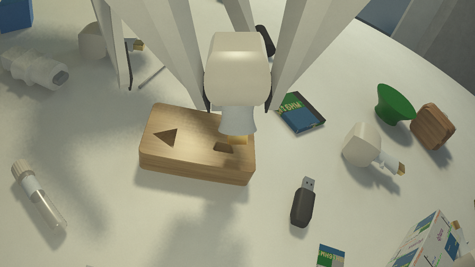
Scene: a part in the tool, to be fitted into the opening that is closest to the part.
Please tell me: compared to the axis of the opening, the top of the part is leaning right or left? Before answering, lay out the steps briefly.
Leading end at (237, 140)
50 mm back along its center line: (237, 69)
If it were straight, that would be at (265, 73)
The difference has a component of 27.6 px left
At about 2.11 px/mm, that's 27.6 / 2.11 = 13.1 mm
Its top leans asin(13.1 / 50) = 15° that way, so its leading end points right
So: left

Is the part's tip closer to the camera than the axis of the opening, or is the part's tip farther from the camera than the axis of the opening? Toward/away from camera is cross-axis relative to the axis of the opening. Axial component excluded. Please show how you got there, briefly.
Leading end at (237, 140), opening at (223, 147)
Gap along the axis ≈ 12.1 mm
Pushed straight in, it lands at (232, 152)
Its miss has a component of 2.3 px closer to the camera
Scale that way ≈ 1.17 px/mm
Offset = 2.3 / 1.17 = 2.0 mm
So: closer
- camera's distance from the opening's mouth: 16.6 cm
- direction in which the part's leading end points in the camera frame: [0.00, 0.69, 0.72]
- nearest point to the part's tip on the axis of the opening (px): (228, 134)
